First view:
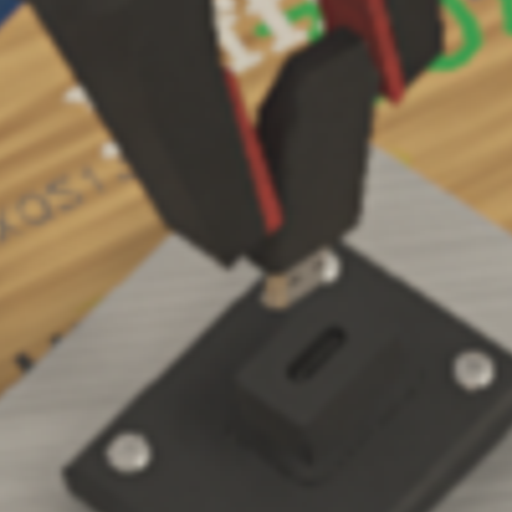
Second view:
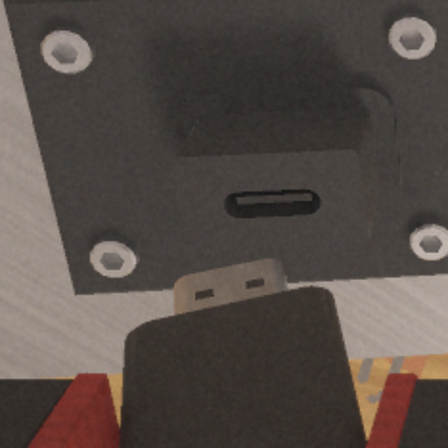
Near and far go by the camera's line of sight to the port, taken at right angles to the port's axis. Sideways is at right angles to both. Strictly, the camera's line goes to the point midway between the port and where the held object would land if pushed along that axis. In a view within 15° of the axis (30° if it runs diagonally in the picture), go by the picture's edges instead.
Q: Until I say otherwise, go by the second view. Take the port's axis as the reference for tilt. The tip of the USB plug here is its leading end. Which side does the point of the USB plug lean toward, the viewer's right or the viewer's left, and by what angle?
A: The viewer's left, 16°
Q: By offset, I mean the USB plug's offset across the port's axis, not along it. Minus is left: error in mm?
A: -0.8 mm
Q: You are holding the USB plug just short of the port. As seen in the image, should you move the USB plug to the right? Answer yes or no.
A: Yes
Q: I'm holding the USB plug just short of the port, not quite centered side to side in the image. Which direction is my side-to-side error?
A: Leftward.
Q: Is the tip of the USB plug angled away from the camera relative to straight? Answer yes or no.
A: yes
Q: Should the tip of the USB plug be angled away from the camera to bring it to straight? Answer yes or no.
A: no
